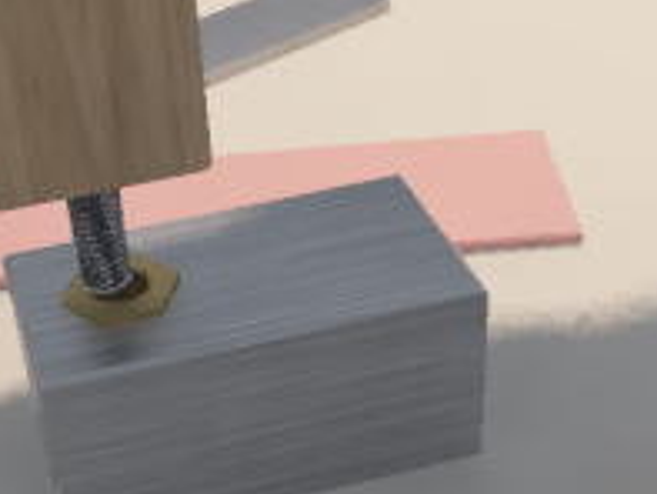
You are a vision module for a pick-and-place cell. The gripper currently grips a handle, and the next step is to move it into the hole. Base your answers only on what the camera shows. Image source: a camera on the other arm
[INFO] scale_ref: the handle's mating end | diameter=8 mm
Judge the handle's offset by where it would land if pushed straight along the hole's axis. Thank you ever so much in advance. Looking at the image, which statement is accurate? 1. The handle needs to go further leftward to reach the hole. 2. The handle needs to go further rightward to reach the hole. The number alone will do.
2

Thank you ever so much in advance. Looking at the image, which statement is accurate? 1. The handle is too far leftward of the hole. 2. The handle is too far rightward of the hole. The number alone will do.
1

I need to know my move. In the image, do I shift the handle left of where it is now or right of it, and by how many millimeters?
Right of it, 1.9 mm
